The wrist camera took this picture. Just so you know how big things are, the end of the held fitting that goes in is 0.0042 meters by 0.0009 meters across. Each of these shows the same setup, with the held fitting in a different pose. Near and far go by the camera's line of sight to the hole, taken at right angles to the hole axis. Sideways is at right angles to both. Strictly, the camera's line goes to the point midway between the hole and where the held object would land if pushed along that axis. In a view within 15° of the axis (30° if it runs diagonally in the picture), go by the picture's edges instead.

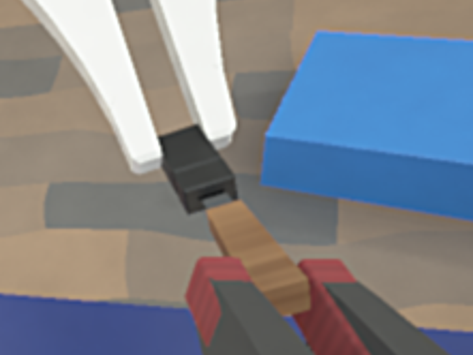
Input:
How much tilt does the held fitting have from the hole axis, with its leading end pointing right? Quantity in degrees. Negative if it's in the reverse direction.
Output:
0
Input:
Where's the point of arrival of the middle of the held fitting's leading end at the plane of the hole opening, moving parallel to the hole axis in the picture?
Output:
[212, 195]

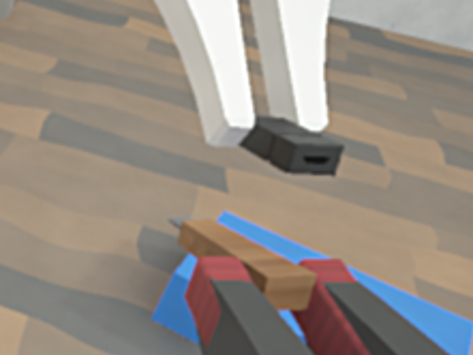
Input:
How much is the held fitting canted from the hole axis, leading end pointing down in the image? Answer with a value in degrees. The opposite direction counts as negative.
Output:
0
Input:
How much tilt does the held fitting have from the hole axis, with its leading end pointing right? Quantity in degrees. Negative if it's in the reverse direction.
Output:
-10
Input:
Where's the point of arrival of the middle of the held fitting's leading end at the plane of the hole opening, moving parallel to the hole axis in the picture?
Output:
[176, 218]

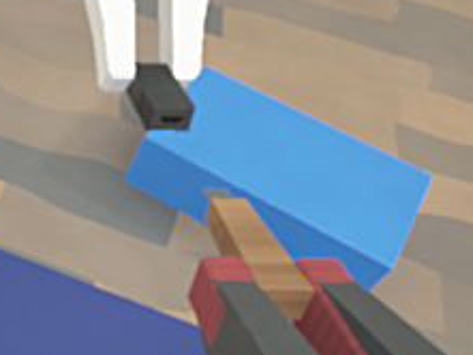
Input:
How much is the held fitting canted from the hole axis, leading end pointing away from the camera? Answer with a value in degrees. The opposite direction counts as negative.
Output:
0
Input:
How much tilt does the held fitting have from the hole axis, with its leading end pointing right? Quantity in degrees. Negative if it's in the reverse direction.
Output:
0
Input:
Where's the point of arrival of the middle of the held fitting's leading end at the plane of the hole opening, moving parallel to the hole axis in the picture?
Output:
[171, 119]

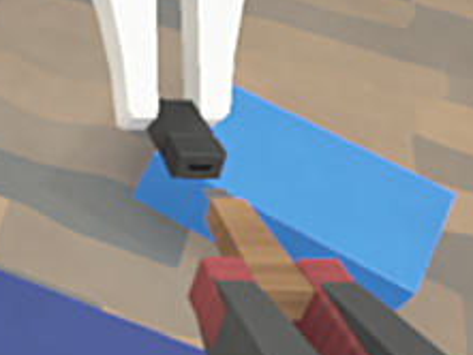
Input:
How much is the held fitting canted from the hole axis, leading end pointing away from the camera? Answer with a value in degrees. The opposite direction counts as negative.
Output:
0
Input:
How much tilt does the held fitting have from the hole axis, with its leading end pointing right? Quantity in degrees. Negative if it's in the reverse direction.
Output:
0
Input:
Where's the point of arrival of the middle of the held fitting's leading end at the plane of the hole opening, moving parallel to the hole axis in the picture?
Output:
[200, 167]

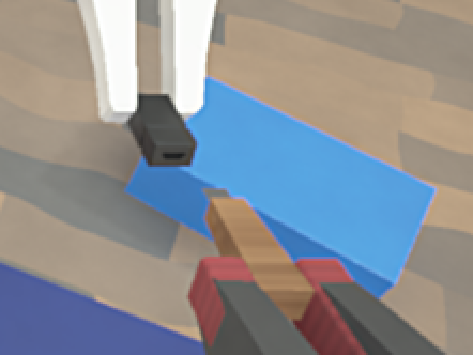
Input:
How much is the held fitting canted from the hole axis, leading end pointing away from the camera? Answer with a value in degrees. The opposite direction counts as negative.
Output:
0
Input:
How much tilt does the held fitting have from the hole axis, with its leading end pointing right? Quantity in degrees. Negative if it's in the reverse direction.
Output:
0
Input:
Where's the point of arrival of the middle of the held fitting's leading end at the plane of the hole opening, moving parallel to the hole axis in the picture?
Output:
[180, 133]

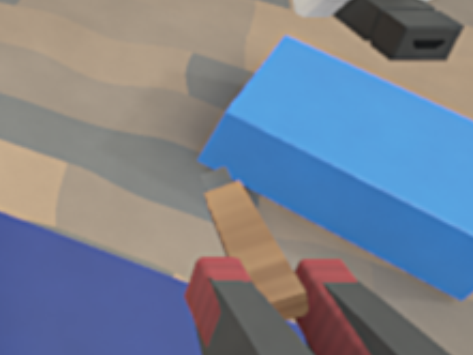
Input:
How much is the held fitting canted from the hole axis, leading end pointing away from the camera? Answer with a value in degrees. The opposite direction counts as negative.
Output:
-8
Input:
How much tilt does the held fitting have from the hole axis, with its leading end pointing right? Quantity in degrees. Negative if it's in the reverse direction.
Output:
+5
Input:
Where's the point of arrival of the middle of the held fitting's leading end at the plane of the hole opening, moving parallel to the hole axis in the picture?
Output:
[212, 171]

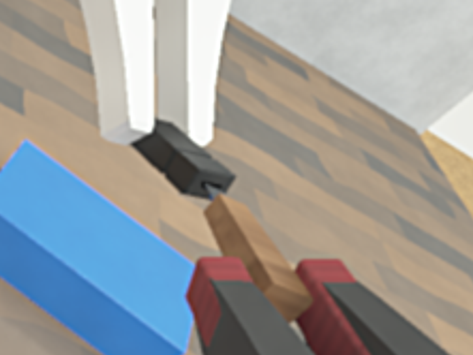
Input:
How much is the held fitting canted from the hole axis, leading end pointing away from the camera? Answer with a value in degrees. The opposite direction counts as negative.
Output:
+9
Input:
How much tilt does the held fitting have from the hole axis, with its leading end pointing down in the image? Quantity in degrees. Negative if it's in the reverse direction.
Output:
-10
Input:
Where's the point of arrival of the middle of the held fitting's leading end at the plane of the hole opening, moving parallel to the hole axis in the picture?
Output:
[210, 187]
